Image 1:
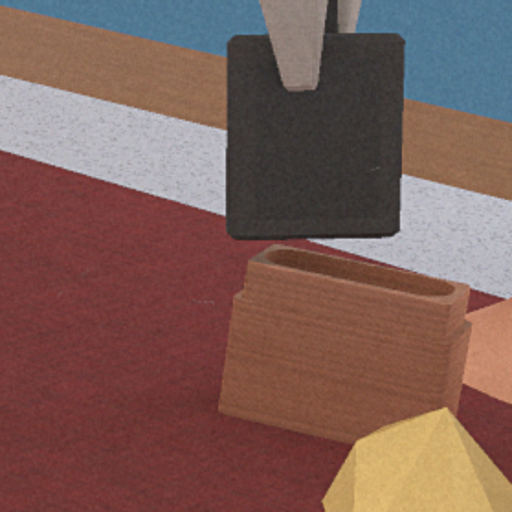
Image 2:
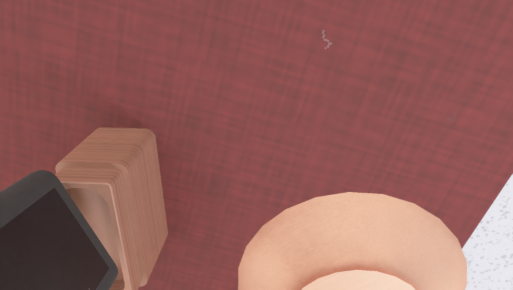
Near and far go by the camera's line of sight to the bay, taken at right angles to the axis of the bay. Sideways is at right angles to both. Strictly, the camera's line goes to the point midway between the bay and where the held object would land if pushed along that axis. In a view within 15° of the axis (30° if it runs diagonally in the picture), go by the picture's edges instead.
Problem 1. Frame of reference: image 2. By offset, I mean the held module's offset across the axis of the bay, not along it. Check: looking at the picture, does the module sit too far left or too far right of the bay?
Too far left
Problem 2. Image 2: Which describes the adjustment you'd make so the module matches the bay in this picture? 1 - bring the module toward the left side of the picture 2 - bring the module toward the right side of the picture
2
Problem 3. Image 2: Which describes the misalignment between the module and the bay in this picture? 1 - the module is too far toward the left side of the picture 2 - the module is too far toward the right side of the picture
1
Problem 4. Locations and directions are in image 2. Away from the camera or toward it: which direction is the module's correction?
Away from the camera.
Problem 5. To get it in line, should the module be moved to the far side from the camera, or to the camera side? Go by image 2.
To the far side from the camera, 9.7 mm.
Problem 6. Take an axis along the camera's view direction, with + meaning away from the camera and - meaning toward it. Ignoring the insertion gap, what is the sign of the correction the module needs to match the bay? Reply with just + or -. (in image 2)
+
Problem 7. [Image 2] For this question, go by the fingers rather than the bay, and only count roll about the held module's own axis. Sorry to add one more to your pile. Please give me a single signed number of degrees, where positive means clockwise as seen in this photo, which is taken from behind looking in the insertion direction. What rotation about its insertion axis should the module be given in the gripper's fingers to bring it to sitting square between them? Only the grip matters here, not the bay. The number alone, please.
25.0
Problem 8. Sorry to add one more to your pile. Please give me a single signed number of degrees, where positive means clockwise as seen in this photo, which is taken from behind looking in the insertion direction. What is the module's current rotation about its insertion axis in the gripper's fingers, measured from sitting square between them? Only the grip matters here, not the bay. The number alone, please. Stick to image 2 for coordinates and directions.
-25.0
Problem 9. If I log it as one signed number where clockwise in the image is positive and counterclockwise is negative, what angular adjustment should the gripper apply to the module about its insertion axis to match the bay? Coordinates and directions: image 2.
25.7°
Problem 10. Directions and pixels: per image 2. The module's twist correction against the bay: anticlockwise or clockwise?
The twist correction is clockwise.
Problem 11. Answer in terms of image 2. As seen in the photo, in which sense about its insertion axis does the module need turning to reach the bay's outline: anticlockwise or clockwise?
clockwise
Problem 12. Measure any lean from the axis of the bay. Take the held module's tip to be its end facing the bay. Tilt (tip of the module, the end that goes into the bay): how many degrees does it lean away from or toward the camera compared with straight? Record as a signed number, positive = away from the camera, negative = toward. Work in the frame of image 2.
8.3°
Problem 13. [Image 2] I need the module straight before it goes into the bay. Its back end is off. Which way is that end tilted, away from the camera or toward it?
Toward the camera.
